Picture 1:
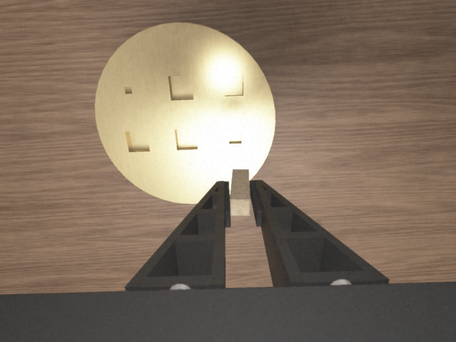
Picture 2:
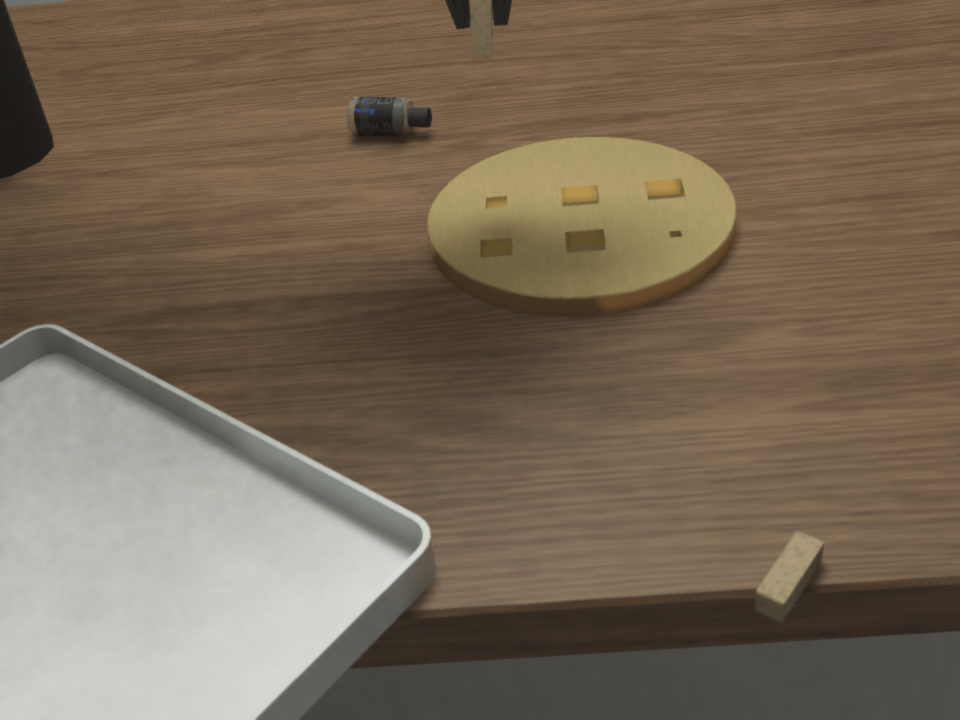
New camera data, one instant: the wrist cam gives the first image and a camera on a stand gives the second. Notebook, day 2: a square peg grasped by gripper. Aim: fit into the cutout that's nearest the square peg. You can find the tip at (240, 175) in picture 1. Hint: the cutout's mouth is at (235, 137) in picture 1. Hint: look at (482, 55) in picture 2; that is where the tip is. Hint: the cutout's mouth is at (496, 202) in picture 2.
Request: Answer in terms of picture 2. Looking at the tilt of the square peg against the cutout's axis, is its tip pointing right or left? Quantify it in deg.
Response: Left, 4.7°

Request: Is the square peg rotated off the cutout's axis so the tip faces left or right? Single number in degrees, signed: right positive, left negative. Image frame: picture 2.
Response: -4.7

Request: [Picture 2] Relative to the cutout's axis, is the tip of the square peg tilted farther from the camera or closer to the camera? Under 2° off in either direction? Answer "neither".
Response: Closer

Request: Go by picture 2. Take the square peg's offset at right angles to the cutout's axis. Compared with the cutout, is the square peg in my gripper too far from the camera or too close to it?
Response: It's too far from the camera.

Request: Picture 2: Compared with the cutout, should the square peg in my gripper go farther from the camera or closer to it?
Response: It should go closer to the camera.

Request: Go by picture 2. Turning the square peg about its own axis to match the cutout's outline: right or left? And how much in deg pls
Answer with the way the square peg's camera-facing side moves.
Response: Right, 0.9°

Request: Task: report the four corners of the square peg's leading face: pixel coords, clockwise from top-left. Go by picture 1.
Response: (233, 169), (248, 169), (247, 182), (233, 182)

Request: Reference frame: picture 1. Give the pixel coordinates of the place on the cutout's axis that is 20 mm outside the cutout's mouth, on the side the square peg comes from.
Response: (236, 143)

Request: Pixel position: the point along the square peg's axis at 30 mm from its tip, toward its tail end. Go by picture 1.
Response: (239, 205)

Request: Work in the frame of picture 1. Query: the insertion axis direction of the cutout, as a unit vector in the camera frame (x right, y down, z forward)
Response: [-0.01, -0.37, 0.93]

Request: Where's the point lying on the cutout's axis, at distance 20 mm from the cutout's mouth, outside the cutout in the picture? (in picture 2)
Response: (493, 168)

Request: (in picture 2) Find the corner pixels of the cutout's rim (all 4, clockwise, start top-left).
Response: (485, 197), (507, 196), (507, 206), (485, 208)

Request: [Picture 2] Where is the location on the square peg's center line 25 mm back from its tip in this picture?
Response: (481, 2)

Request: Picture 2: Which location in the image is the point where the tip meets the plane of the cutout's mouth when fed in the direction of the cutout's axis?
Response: (496, 198)

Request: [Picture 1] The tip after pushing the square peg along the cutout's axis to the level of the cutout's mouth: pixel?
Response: (235, 142)
